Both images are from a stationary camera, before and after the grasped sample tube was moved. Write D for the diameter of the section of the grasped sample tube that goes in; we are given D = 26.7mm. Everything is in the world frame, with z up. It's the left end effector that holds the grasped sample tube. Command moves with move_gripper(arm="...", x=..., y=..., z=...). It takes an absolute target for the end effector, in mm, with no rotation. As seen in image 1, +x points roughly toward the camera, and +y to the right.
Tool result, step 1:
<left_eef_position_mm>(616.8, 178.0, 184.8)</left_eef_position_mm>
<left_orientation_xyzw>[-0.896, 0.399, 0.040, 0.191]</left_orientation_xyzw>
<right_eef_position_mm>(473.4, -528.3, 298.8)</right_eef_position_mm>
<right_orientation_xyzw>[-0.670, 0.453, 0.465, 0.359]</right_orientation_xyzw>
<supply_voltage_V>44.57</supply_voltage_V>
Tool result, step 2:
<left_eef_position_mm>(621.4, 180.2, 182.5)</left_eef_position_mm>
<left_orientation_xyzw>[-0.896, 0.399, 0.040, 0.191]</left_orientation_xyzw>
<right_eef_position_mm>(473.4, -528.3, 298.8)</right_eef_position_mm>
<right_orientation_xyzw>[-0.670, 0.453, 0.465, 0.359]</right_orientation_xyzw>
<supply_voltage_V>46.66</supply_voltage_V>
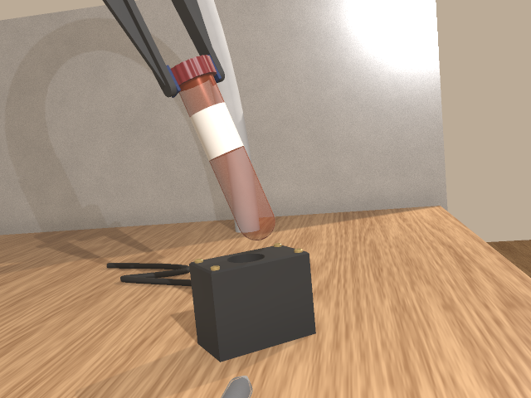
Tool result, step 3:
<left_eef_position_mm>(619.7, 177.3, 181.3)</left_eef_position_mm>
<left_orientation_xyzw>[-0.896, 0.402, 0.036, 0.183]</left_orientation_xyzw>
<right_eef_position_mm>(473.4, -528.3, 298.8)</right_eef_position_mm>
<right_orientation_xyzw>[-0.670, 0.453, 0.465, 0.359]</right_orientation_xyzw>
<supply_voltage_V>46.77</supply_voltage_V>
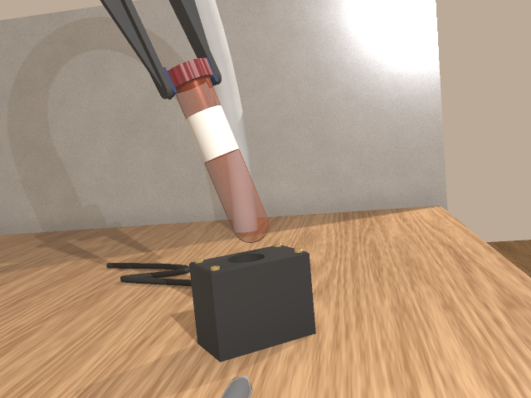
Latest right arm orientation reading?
[-0.670, 0.453, 0.465, 0.359]

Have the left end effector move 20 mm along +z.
move_gripper(arm="left", x=619.7, y=177.3, z=201.3)
